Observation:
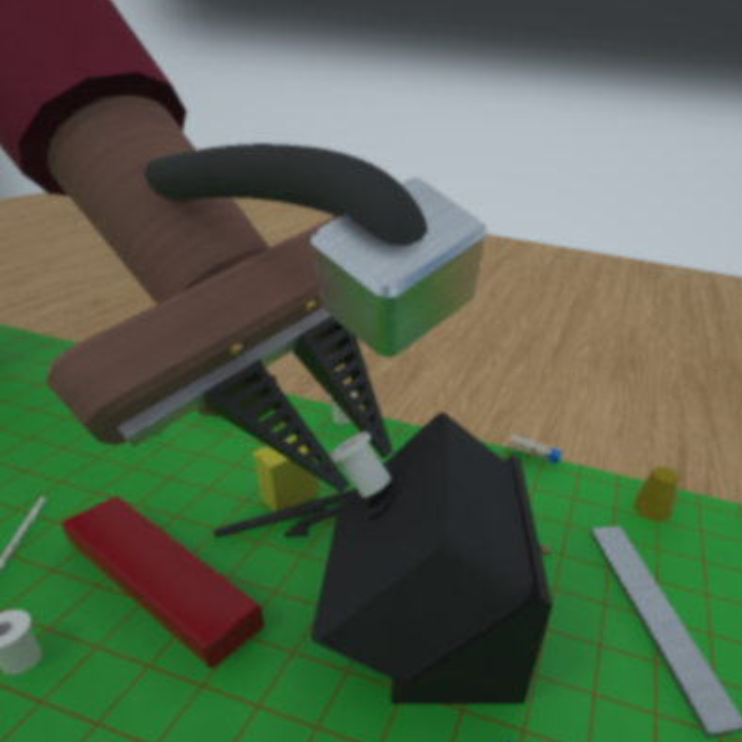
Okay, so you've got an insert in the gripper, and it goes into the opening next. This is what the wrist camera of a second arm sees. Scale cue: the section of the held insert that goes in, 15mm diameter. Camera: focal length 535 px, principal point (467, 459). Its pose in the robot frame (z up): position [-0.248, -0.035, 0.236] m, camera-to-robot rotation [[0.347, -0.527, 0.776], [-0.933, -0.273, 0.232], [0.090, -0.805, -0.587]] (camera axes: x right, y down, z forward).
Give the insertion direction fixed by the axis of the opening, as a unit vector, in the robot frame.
[0.30, -0.71, -0.64]
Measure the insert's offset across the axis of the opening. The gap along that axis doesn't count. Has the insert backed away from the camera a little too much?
No
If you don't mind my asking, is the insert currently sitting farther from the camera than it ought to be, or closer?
closer
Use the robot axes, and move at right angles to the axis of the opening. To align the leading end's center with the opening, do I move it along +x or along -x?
+x
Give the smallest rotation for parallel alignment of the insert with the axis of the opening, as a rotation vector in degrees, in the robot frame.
[-11, -14, 11]
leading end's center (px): (376, 486)
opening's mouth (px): (379, 493)
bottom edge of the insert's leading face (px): (362, 496)
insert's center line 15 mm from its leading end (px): (357, 459)
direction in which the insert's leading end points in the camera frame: [0.49, 0.81, 0.33]
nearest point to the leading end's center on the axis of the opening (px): (368, 486)
